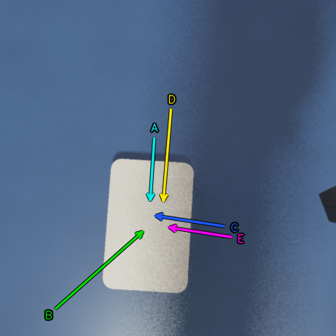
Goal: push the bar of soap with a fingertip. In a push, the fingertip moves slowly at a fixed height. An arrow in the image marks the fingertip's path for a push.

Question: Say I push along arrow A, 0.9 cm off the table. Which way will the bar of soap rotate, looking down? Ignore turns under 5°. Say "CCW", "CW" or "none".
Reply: none

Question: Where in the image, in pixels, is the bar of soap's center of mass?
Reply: (149, 225)

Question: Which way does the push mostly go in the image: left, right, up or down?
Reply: down

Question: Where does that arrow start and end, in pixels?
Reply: From (154, 138) to (150, 199)
